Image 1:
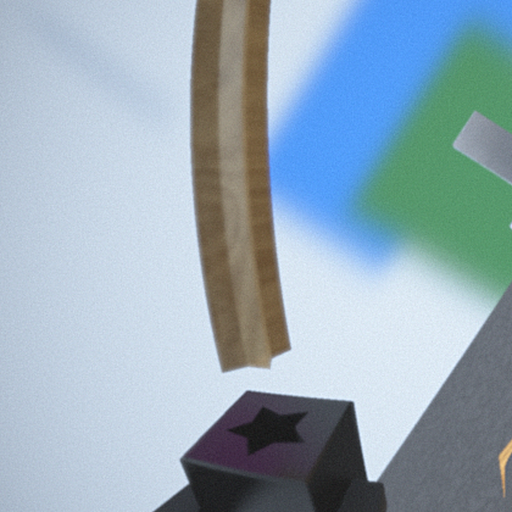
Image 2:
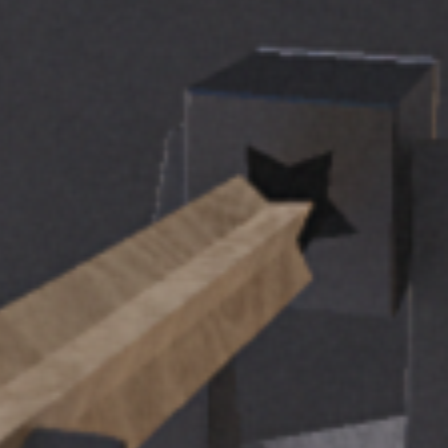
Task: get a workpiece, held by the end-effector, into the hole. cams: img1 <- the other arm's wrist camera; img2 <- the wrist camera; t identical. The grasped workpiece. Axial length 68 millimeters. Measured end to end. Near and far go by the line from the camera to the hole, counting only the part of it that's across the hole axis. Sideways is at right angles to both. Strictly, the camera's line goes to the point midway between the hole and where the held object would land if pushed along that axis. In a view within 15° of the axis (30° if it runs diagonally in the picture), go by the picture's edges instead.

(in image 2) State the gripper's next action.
Swing the workpiece's rear end 2 deg right and 2 deg down in the image, pivoting on its tip. Twist it 17 deg counterclockwise, as seen from its rear end. Then push it straight in.
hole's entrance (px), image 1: (269, 428)
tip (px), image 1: (252, 357)
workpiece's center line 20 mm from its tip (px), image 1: (229, 204)
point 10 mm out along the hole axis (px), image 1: (254, 365)
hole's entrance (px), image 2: (288, 205)
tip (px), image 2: (259, 237)
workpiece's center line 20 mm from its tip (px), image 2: (183, 294)
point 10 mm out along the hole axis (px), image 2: (262, 232)
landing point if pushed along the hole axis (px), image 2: (288, 206)
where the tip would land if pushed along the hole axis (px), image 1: (269, 429)
